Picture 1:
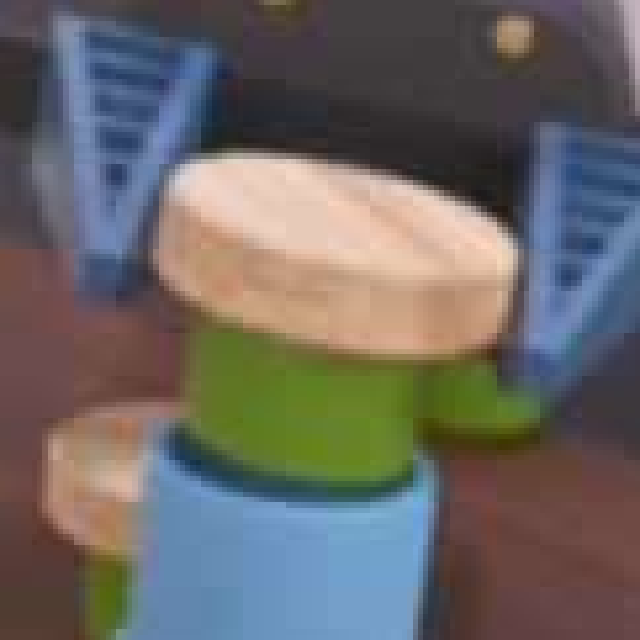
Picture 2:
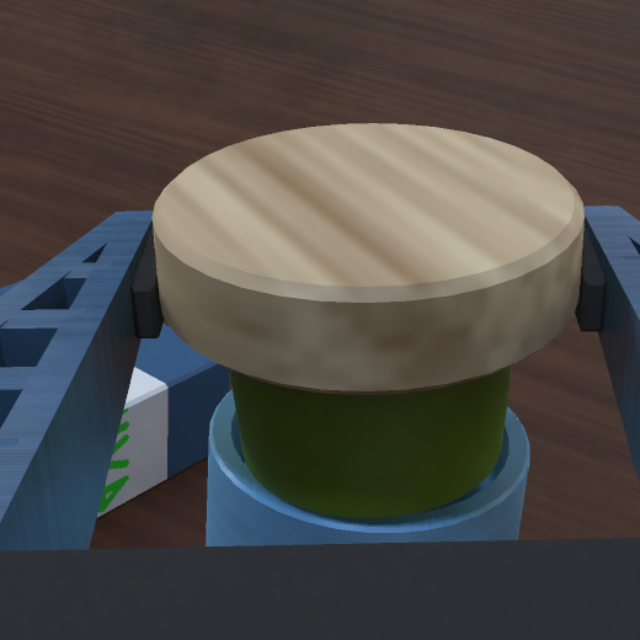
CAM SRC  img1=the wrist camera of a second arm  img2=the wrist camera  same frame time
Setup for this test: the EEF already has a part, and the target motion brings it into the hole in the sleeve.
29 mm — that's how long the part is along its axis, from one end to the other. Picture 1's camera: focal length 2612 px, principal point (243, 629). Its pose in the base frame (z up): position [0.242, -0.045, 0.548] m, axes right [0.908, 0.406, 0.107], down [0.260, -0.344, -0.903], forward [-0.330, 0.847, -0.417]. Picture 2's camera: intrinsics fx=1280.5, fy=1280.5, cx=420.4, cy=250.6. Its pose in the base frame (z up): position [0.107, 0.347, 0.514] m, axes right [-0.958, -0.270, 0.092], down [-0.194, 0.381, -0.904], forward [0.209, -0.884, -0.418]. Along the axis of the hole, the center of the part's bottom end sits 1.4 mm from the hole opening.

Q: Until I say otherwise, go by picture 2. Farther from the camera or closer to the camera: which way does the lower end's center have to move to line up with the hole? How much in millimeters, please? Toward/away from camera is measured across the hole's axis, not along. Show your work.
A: Picture 2: lower end at (372, 438), hole at (371, 430)
Picture 1: lower end at (295, 435), hole at (291, 456)
Let g be the gap along the axis, d the offset away from picture 2's camera, and s the offset to the right in picture 2
s ≈ 0.2 mm
In picture 2 it looks -0.8 mm out along the axis: 0.84 g + 0.54 d = -0.8
In picture 1 it looks 2.6 mm out along the axis: 0.93 g - 0.35 d + 0.04 s = 2.6
Solving: g = 1.4 mm, d = -3.7 mm
Answer: farther, 3.7 mm

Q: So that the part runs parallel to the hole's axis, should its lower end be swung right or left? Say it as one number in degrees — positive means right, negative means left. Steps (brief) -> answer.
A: Lower end at (372, 438)
20 mm back along its center line: (370, 271)
If it were straight, that would be at (387, 271)
The difference has a component of 17.0 px left
At about 9.9 px/mm, that's 17.0 / 9.9 = 1.7 mm
Its rear end leans asin(1.7 / 20) = 5° that way, so its lower end points right
Answer: -5
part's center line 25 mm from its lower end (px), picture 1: (338, 239)
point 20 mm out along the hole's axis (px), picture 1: (310, 298)
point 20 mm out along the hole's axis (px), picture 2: (385, 268)
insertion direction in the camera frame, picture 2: [-0.09, 0.90, 0.42]
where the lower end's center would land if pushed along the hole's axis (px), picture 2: (371, 448)
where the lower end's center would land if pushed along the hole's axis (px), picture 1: (294, 446)
